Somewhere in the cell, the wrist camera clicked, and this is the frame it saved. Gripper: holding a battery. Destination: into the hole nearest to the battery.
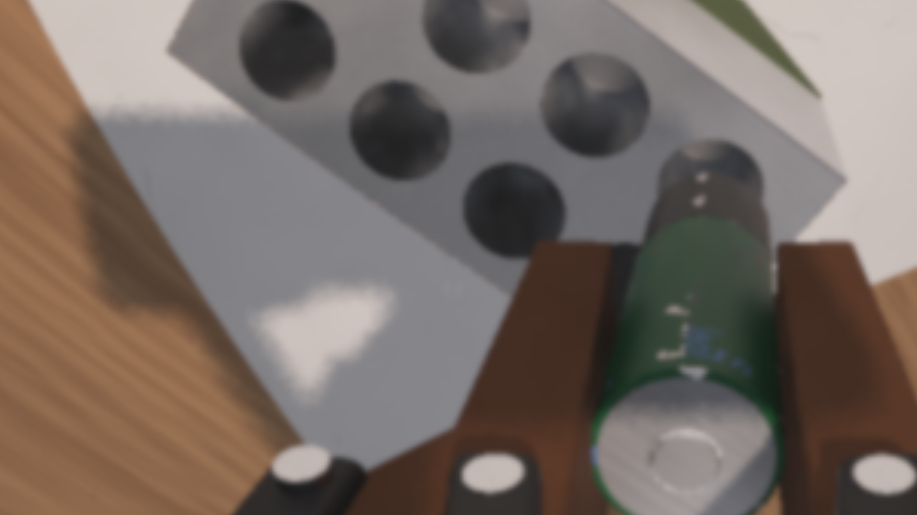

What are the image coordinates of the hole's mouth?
(710, 189)
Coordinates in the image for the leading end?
(708, 231)
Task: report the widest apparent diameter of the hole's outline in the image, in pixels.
108 px
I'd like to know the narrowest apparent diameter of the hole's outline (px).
99 px
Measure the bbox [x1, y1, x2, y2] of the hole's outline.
[656, 138, 764, 238]
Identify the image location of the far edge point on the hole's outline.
(710, 238)
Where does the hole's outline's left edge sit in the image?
(656, 189)
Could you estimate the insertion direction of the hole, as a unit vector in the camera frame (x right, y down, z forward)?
[0.00, -0.39, 0.92]
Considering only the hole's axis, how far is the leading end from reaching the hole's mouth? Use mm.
36.3 mm
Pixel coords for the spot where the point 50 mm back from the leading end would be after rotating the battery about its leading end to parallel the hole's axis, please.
(709, 426)
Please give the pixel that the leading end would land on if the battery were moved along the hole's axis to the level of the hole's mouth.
(708, 147)
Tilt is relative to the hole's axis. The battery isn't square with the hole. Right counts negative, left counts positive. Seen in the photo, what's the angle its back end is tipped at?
2°
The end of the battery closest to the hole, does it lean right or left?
It leans right.
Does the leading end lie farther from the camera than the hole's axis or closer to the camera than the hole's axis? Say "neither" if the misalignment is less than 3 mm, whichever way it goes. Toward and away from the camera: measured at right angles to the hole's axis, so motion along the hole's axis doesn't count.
Closer
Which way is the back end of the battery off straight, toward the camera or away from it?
Toward the camera, by 6°.
